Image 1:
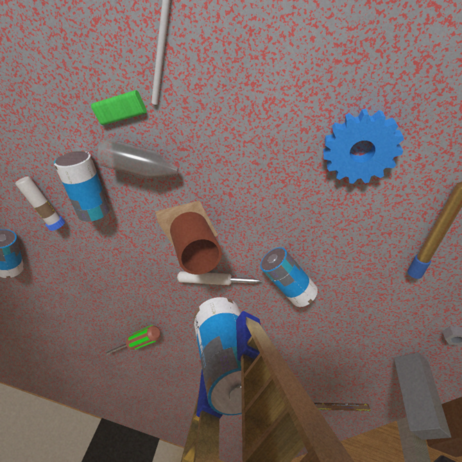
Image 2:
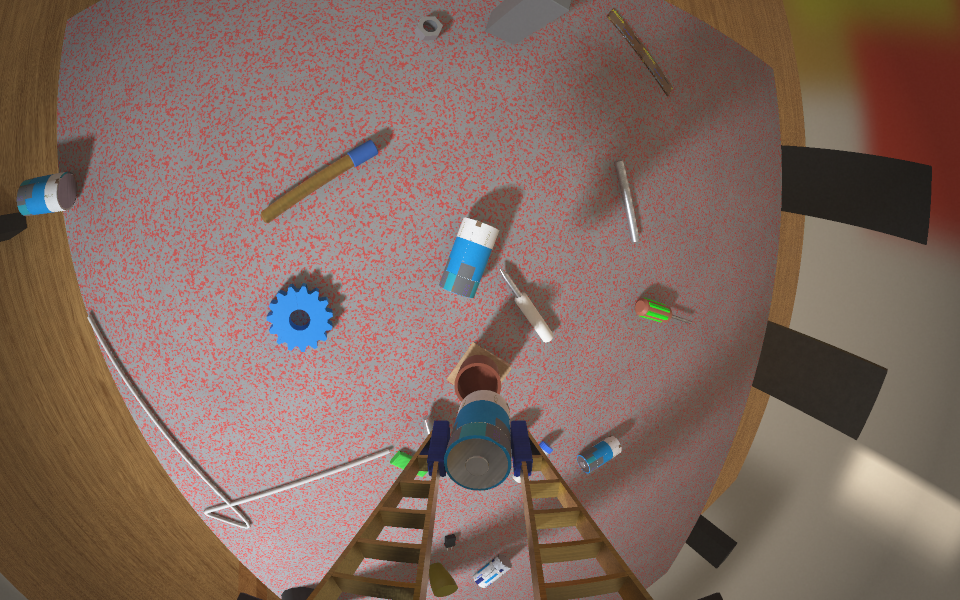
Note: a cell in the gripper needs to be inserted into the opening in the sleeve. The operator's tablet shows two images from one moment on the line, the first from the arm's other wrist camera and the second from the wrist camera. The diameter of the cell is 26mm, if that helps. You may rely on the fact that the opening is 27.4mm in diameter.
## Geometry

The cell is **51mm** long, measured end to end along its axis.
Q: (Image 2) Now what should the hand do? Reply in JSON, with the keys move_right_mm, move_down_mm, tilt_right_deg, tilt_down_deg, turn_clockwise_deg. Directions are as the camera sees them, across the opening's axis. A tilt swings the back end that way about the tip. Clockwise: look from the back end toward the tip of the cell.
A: {"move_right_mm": -4.5, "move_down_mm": -1.6, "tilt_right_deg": 3, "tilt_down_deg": -7, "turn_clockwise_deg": 0}

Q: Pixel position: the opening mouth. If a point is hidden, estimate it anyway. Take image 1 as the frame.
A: (200, 256)

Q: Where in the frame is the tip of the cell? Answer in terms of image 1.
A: (216, 316)

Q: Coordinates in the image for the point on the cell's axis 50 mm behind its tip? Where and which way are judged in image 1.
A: (239, 392)

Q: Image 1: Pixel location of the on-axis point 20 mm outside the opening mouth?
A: (207, 272)

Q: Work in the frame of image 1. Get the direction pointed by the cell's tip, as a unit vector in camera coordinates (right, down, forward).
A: [-0.22, -0.36, 0.91]

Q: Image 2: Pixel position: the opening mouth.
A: (477, 385)

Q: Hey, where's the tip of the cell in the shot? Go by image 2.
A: (484, 413)

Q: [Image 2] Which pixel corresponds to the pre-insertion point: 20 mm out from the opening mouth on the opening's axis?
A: (477, 392)

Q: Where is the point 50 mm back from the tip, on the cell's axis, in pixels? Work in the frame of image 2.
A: (477, 464)

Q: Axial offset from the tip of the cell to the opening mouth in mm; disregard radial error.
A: 58 mm

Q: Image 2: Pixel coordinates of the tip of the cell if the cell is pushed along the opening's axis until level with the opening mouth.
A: (484, 388)

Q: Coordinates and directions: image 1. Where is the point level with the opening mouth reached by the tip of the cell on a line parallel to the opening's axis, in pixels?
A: (195, 260)

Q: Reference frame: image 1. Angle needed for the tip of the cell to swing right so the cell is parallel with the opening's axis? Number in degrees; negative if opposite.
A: -3

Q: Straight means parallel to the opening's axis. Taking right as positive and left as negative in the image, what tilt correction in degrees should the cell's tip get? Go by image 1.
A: -3°
